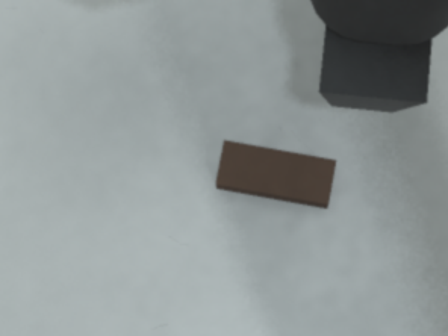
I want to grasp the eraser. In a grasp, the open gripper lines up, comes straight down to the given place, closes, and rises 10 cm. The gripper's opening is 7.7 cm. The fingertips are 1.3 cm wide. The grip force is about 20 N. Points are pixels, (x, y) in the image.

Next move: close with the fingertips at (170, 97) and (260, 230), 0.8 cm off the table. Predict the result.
It slips out as the fingers close.
